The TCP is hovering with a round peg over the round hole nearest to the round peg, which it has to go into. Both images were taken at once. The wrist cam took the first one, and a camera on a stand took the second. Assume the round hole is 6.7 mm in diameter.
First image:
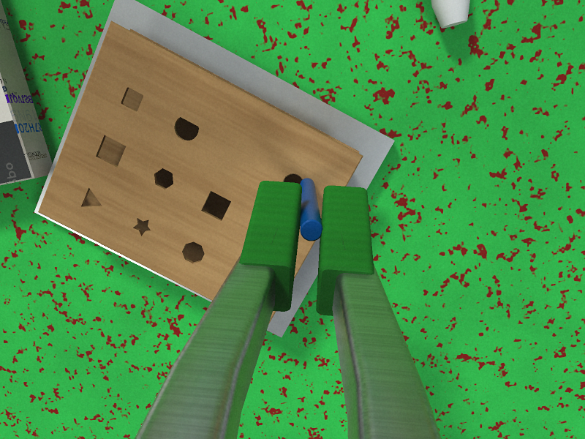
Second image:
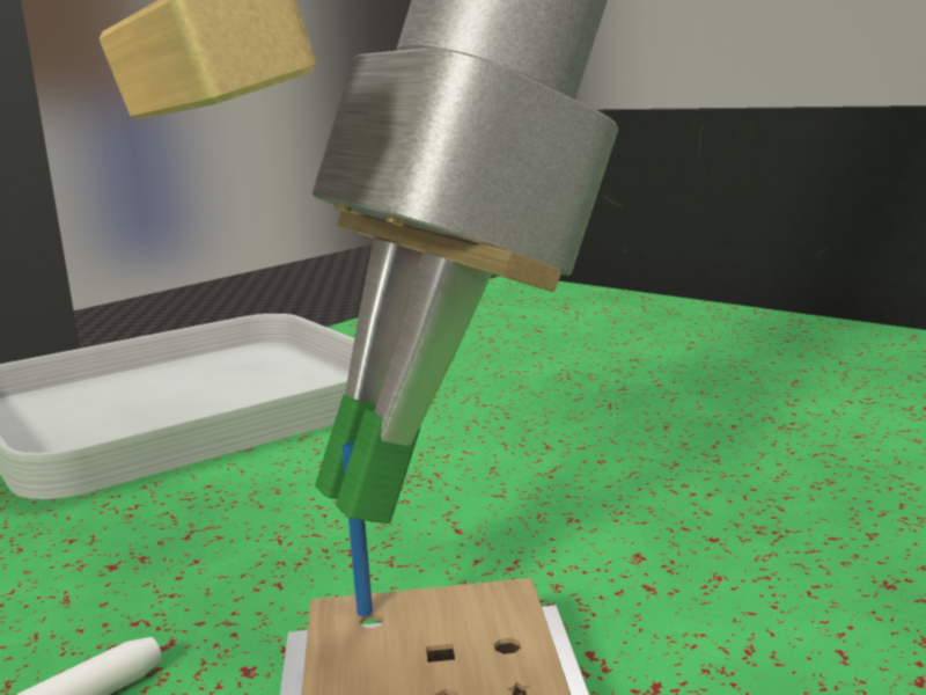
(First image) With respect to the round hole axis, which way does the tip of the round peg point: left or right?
left
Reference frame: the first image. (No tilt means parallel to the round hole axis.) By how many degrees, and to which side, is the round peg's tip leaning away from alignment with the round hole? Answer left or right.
3 degrees, left
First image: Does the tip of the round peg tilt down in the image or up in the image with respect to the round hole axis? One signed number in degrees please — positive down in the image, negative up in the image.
-1
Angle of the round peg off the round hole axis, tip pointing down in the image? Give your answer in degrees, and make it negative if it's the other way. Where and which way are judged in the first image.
-1
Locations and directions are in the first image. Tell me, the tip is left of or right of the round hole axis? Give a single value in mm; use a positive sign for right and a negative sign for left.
5
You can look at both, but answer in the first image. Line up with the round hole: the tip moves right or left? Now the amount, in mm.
5 mm left
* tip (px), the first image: [307, 185]
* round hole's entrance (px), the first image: [293, 184]
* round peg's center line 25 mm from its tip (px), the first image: [308, 202]
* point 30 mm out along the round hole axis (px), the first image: [286, 202]
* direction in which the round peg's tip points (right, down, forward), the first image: [0.02, -0.26, 0.97]
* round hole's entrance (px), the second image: [371, 620]
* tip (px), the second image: [364, 612]
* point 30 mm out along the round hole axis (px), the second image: [363, 528]
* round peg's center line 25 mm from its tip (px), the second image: [358, 535]
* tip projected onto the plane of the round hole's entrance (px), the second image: [365, 613]
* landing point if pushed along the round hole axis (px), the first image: [307, 185]
